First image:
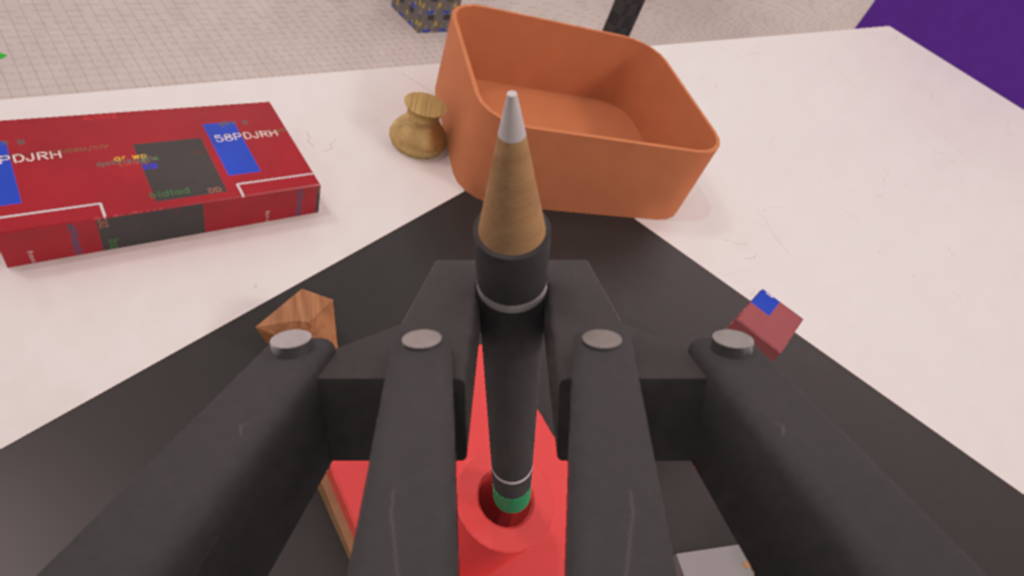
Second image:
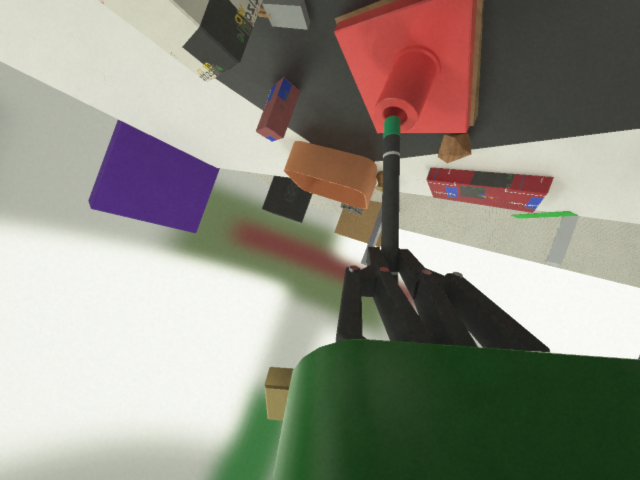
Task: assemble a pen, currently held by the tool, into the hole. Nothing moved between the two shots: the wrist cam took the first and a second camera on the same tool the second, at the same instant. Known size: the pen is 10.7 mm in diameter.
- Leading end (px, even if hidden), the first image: x=512, y=495
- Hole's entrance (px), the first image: x=506, y=497
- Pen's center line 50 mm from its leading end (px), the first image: x=512, y=424
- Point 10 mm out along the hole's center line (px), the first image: x=518, y=486
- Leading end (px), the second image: x=392, y=120
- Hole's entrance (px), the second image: x=394, y=116
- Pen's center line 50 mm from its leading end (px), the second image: x=390, y=190
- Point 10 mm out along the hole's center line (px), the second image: x=389, y=129
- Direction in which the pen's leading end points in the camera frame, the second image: [0.06, -0.99, 0.13]
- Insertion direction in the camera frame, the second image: [0.40, -0.91, 0.09]
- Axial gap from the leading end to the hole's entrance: 3.1 mm
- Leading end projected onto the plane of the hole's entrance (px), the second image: x=393, y=116
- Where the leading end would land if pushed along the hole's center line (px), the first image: x=508, y=498
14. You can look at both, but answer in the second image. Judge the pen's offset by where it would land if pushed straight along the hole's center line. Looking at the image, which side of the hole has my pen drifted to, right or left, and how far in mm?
Left, 0.7 mm
